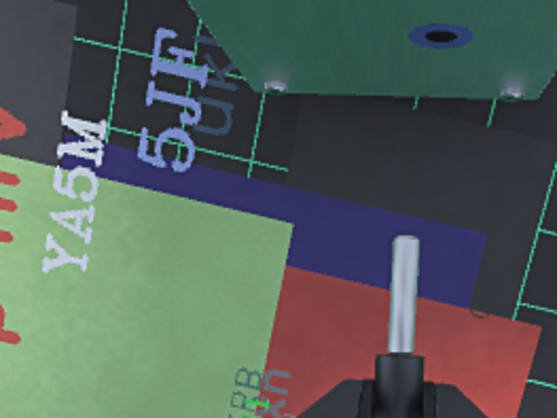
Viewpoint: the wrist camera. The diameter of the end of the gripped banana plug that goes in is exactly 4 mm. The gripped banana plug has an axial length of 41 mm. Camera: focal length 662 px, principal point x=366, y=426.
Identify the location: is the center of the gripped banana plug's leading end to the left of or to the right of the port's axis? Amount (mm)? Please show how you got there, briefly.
Leading end at x=406, y=236, port at x=440, y=36
Gap along the axis ≈ 27.7 mm
Pushed straight in, it lands at x=417, y=36
Its miss has a component of 23.6 px to the left
Scale that way ≈ 6.99 px/mm
Offset = 23.6 / 6.99 = 3.4 mm
Answer: Left, 3.4 mm
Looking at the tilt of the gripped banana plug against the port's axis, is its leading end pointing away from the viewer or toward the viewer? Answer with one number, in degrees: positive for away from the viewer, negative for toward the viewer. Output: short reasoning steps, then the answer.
If it were straight, the gripped banana plug would be seen about 85° from end-on
It's seen about 83° from end-on
Its tail end leans 85 - 83 = 2° toward the viewer, so its leading end points away from the viewer
Answer: +2
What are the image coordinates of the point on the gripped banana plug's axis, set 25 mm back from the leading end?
x=397, y=400
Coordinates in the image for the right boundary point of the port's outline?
x=457, y=36
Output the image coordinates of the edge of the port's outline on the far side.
x=440, y=42
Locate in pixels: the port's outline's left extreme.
x=424, y=36
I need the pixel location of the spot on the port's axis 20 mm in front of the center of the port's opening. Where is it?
x=432, y=183
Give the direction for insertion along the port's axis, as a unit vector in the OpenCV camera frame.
[0.04, -0.98, -0.20]
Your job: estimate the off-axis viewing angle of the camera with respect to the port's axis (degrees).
71°
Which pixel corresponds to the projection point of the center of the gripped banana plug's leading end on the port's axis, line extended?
x=429, y=237
